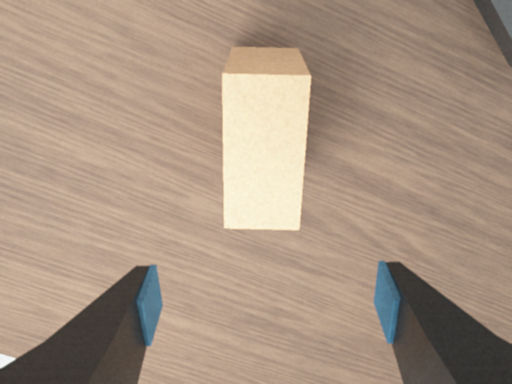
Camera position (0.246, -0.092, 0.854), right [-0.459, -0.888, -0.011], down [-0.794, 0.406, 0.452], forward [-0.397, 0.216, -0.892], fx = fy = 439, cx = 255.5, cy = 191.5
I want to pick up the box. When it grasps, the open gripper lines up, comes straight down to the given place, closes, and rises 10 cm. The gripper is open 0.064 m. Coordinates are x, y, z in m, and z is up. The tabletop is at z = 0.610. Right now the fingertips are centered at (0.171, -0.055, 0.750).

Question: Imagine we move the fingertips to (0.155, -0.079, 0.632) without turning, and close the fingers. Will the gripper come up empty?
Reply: Yes

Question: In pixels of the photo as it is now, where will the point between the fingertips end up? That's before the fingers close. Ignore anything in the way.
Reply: (317, 149)

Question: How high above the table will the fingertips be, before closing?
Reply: 0.022 m
